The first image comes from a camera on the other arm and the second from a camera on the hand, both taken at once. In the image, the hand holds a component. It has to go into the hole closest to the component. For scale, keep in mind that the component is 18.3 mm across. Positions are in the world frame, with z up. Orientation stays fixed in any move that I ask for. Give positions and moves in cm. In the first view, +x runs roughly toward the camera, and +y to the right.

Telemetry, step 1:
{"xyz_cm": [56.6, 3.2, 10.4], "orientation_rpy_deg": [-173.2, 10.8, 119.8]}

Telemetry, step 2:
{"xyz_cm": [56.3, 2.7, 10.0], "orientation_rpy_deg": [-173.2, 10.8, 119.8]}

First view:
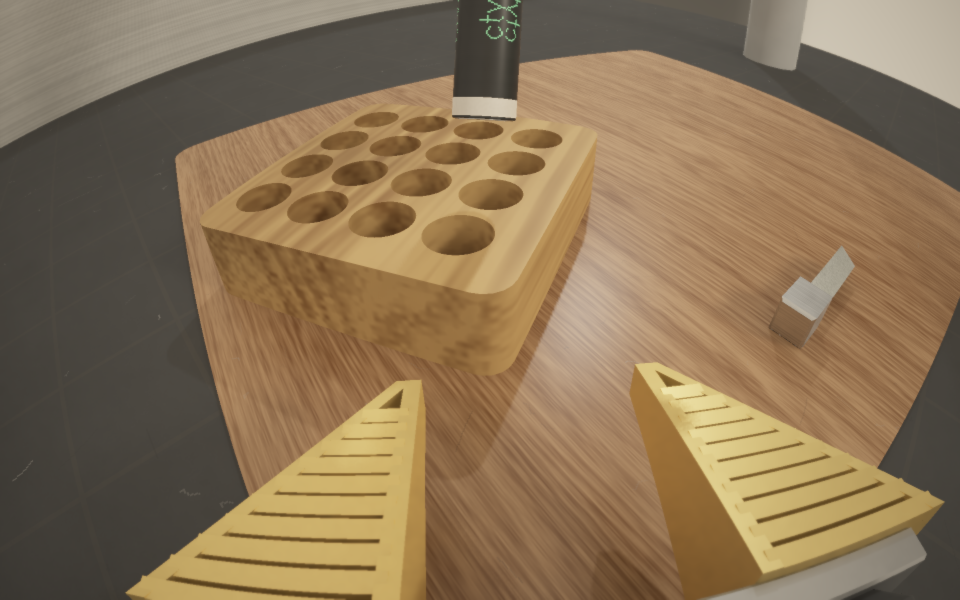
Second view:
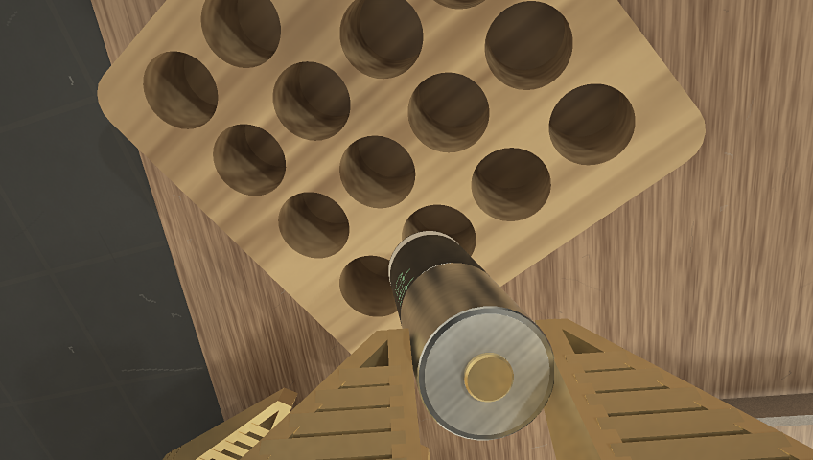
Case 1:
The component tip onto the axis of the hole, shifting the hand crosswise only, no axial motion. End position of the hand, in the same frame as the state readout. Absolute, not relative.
[56.6, 2.9, 10.0]

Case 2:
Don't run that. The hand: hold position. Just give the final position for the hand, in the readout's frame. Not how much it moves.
[56.3, 2.7, 10.0]

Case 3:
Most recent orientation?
[-173.2, 10.8, 119.8]
